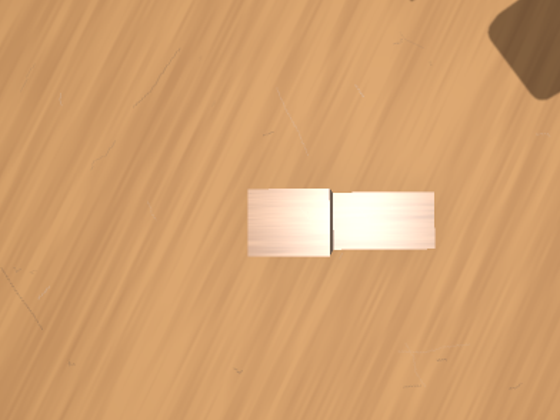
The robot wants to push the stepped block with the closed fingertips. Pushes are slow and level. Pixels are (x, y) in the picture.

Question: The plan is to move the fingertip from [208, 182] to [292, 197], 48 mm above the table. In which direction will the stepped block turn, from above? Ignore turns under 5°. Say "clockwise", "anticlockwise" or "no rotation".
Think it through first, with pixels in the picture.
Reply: In the picture, it goes mostly right.
The center of mass is at [316, 221].
The push's line passes above the center of mass.
Pushing right, above the center of mass, turns it clockwise.
Answer: clockwise
